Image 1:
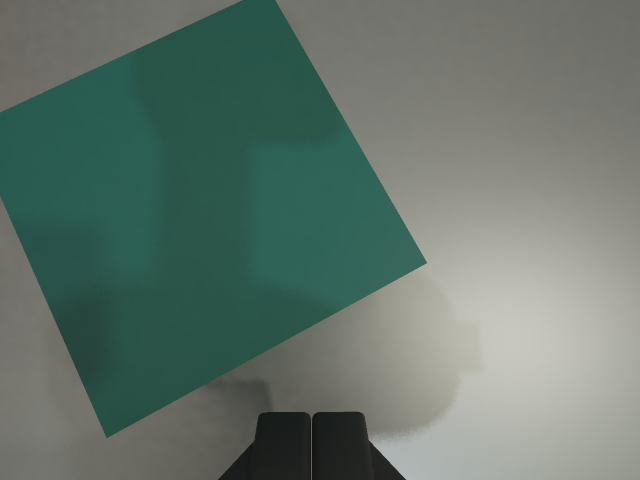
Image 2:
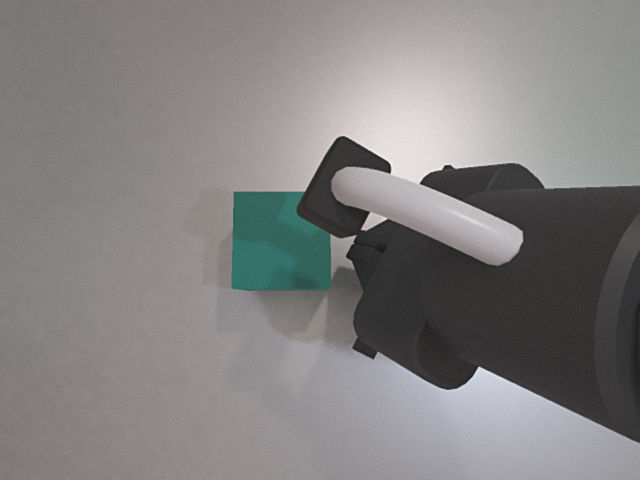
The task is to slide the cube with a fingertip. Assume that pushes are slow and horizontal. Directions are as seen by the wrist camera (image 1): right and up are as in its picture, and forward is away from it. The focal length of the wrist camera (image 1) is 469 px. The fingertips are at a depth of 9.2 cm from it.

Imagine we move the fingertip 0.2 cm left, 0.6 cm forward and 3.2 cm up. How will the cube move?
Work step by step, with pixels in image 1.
The push goes from (311, 451) to (300, 283).
In image 1, it goes mostly up.
The center of mass is at (225, 227). Projected to the push's height, it's at (216, 217).
The push's line passes right of the center of mass.
Pushing up, right of the center of mass, turns it counterclockwise.
Answer: It slides, and turns counterclockwise by about 10° (seen from above).

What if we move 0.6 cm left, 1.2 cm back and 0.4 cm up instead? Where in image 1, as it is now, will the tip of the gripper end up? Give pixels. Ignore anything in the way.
(275, 461)

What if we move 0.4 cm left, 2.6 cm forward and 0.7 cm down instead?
(297, 433)

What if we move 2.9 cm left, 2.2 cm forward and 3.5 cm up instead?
(192, 267)

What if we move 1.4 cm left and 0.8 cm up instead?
(241, 411)
